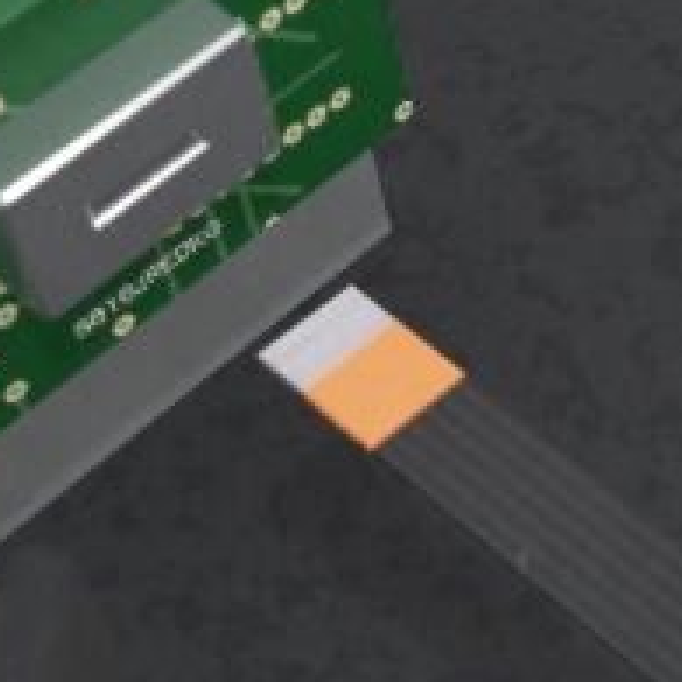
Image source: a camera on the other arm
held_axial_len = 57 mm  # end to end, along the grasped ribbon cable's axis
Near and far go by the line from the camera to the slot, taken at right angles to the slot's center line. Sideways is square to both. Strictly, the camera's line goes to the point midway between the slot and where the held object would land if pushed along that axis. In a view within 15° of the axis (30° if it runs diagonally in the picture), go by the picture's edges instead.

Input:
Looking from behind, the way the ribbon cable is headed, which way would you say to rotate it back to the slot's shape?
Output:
Counterclockwise.
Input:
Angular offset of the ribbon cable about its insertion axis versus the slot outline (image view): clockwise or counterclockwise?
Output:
clockwise
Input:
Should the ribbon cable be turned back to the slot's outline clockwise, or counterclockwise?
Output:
counterclockwise
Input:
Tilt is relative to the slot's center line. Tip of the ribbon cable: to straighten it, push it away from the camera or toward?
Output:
Away
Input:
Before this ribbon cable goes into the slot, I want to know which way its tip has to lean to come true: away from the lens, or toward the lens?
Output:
Away from the lens
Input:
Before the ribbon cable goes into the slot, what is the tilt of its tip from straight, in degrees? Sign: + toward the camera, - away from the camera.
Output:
+2°
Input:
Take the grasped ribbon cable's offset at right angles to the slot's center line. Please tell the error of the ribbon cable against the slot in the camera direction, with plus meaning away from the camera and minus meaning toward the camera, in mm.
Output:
+3 mm
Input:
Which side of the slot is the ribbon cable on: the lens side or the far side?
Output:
the far side
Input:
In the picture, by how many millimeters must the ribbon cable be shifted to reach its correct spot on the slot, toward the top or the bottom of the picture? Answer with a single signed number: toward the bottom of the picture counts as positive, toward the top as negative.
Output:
-1 mm
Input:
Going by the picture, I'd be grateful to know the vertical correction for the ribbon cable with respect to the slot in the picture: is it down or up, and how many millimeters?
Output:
Up, 1 mm
